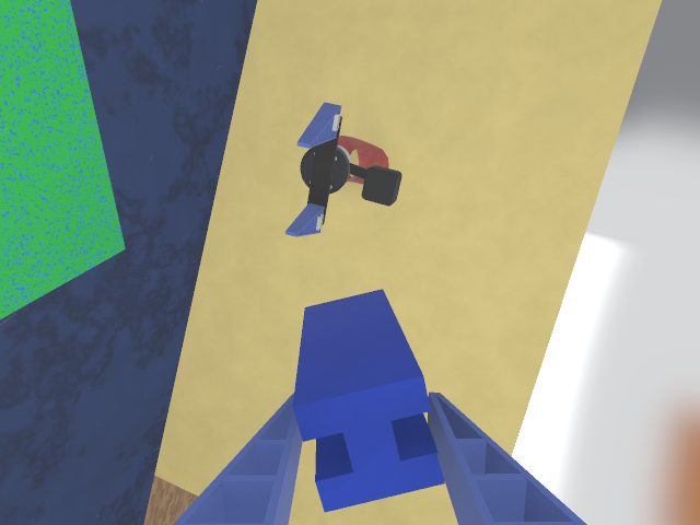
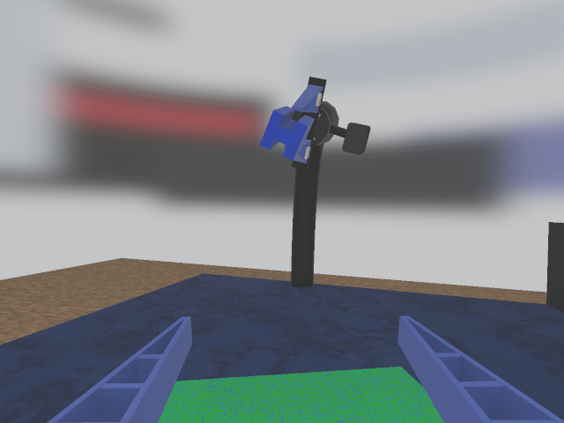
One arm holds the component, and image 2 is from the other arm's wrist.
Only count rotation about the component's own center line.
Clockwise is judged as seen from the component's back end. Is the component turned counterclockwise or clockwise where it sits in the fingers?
counterclockwise
